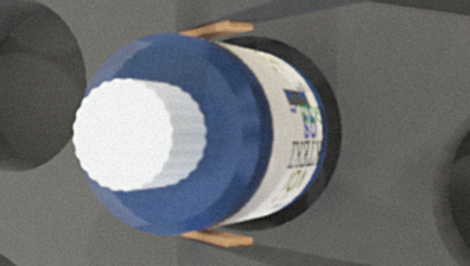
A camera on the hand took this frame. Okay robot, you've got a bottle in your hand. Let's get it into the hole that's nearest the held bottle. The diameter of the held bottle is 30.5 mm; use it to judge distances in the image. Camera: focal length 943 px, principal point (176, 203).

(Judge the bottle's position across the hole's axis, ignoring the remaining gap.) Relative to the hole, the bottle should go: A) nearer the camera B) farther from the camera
B
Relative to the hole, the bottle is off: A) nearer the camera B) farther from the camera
A
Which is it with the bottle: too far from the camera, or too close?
Too close to the camera, 2 mm.
